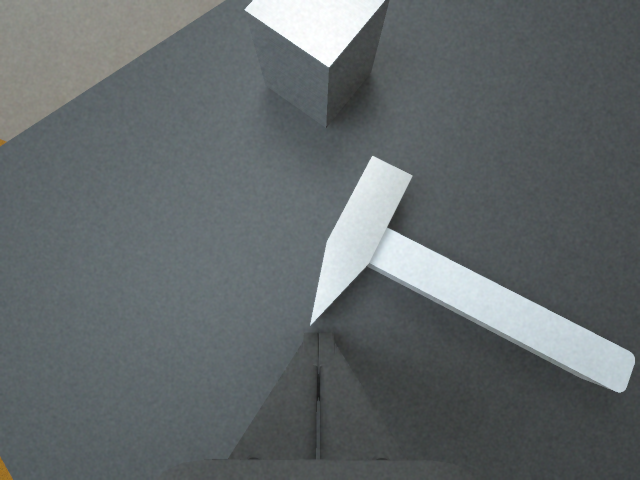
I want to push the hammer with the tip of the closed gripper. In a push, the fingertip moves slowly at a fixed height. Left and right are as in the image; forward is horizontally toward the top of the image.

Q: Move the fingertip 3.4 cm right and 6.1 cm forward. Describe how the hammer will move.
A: It slides along with almost no turn.
